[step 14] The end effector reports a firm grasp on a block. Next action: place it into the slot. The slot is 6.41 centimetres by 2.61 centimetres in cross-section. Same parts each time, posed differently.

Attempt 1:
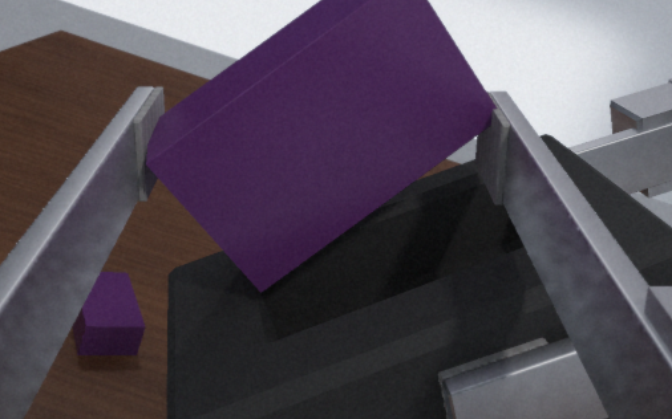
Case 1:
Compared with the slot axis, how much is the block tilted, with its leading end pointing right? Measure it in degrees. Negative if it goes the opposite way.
18
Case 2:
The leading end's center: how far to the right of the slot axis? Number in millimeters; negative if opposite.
-4
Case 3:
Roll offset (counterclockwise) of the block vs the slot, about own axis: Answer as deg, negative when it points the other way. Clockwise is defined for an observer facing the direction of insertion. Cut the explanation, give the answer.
1
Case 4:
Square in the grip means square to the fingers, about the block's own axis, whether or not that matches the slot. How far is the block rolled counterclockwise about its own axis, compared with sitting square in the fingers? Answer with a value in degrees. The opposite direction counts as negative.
14
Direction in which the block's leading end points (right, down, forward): [0.55, 0.76, 0.35]

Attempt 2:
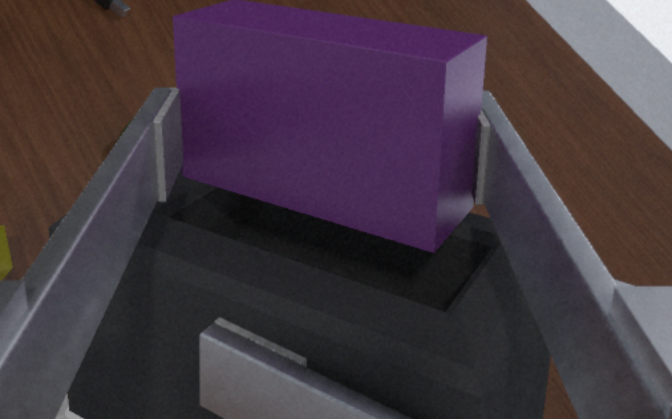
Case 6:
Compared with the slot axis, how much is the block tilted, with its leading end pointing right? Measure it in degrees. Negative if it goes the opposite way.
0
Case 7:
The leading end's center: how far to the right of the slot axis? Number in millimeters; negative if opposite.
-1
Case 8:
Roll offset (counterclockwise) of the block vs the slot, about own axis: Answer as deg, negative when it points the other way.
0
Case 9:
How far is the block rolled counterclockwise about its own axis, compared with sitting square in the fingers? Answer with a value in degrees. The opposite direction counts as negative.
-31
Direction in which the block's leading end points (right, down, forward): [-0.01, 0.95, 0.30]

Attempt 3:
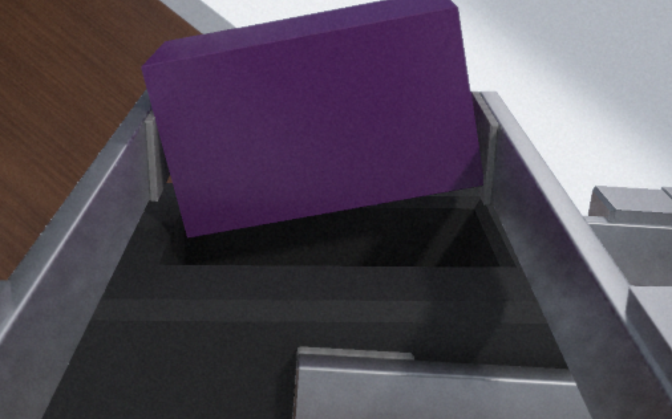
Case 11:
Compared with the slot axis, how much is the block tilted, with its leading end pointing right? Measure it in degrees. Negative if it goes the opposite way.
12
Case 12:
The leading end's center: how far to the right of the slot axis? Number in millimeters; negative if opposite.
1
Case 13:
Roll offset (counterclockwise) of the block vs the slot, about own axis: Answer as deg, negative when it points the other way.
0
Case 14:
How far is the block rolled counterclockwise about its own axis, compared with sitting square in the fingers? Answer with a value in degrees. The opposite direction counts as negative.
0
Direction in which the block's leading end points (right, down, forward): [0.19, 0.95, 0.26]
